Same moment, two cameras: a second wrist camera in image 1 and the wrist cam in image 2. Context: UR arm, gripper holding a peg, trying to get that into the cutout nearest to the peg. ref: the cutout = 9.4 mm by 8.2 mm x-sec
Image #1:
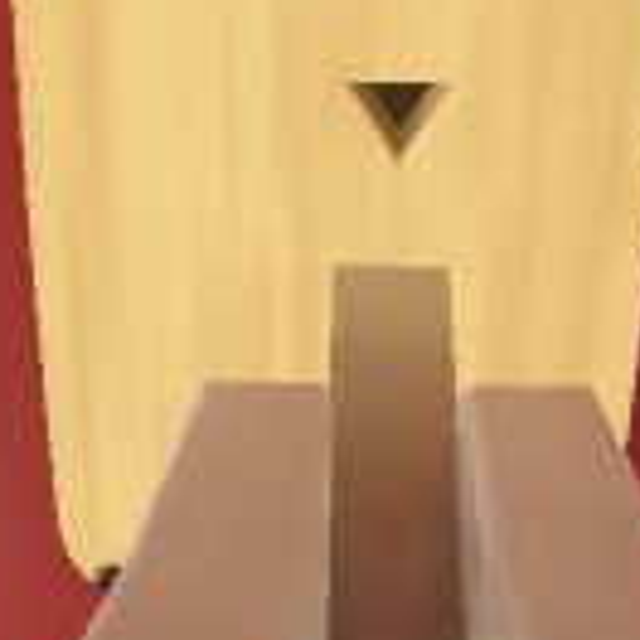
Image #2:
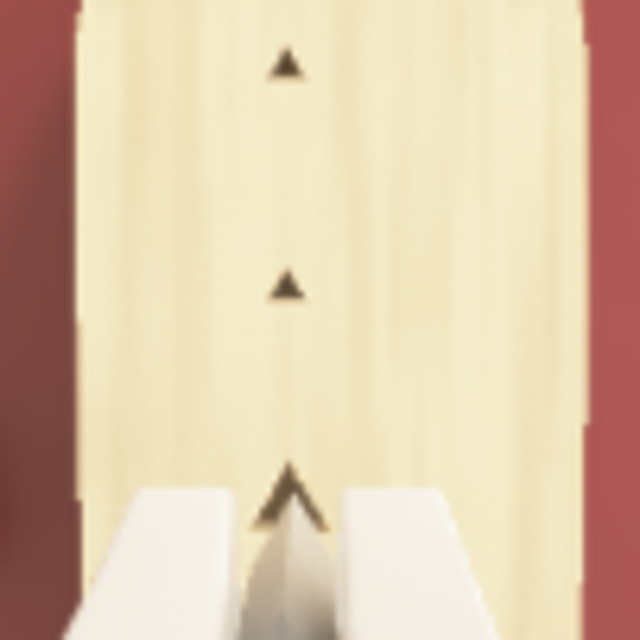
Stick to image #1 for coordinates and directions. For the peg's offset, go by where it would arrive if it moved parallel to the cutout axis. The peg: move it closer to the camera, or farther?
Closer
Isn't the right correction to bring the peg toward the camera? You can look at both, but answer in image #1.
Yes
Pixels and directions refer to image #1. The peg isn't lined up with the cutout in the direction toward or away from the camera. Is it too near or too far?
Too far
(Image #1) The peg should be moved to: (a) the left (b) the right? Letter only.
b
